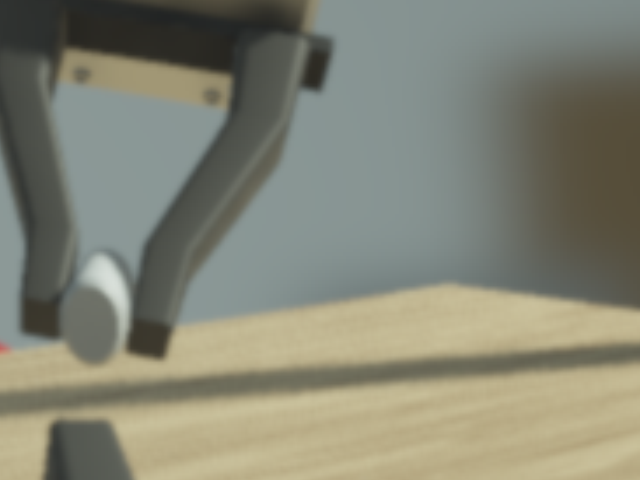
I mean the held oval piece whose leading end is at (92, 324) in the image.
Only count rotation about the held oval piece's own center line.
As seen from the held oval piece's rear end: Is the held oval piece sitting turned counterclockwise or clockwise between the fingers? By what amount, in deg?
16 degrees clockwise
